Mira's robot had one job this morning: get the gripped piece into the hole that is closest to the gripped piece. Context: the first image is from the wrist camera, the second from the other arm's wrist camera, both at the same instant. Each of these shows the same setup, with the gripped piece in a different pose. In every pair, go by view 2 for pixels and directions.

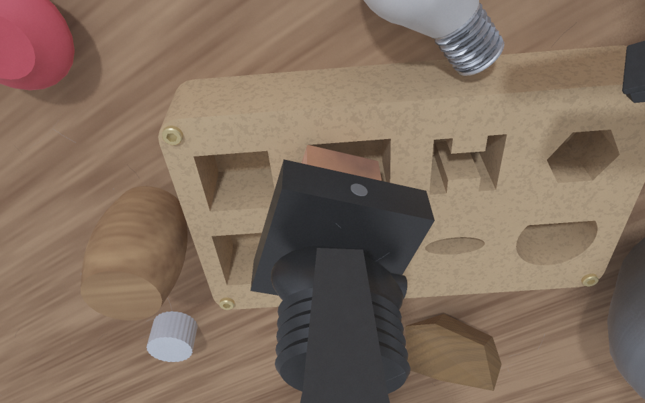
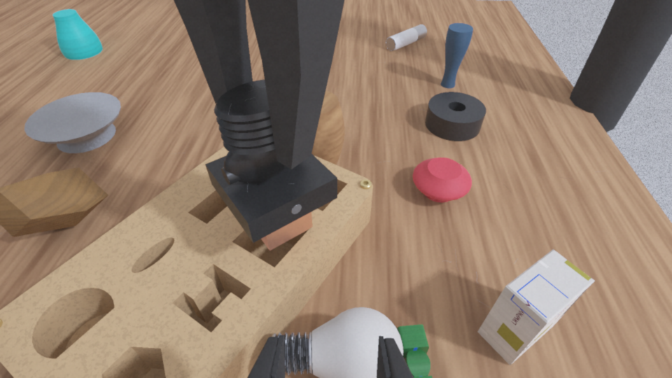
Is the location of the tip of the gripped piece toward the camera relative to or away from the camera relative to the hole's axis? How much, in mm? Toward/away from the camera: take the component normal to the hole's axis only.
Away, 4 mm
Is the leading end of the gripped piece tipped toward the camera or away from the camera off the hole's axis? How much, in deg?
0.0°
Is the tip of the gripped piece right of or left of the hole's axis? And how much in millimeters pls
Right, 5 mm
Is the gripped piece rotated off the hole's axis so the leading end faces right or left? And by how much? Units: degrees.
0.0°
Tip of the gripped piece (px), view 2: [279, 224]

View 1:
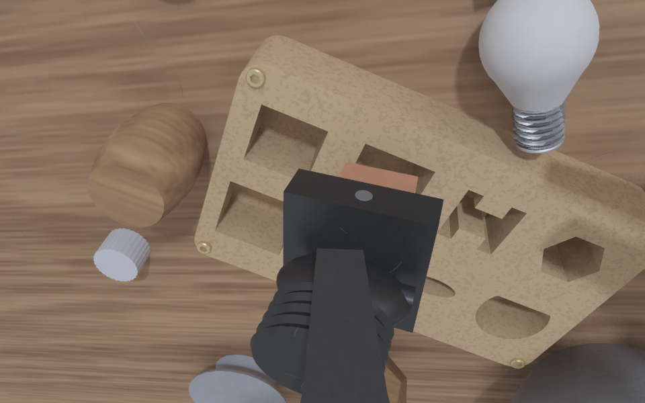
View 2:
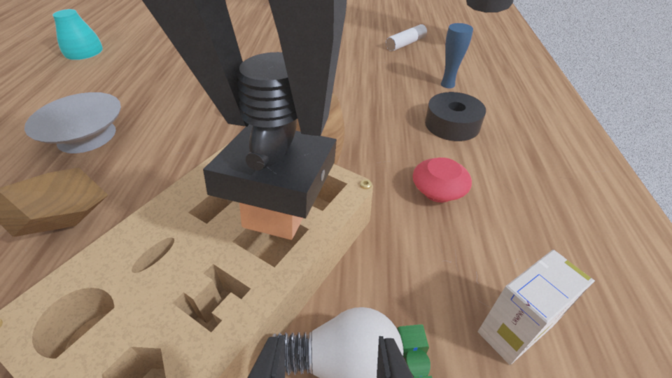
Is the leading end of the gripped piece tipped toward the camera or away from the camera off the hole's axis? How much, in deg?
Toward, 6.2°
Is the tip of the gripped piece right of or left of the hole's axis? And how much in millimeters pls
Right, 4 mm
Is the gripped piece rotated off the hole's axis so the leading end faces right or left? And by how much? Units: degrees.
Left, 6.6°
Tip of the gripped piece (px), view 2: [277, 217]

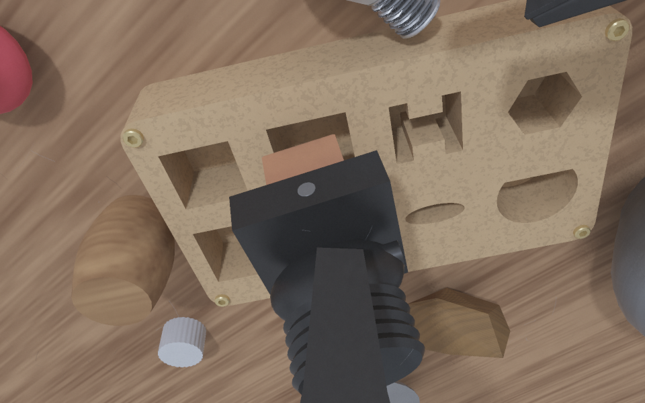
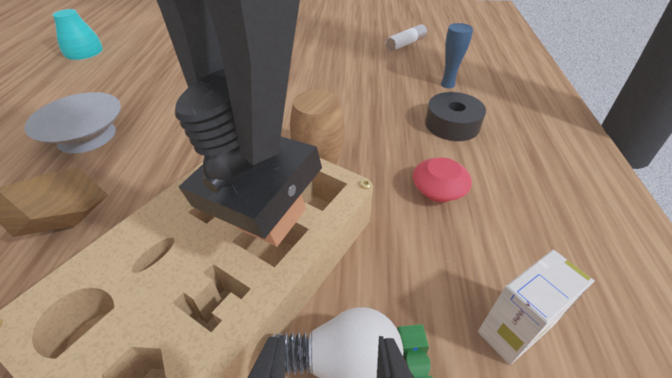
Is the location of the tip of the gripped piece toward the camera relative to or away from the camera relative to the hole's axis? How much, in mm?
Away, 2 mm
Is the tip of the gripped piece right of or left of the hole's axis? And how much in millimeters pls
Right, 2 mm
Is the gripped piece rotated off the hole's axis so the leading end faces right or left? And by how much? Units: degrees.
Right, 8.9°
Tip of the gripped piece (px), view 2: [272, 220]
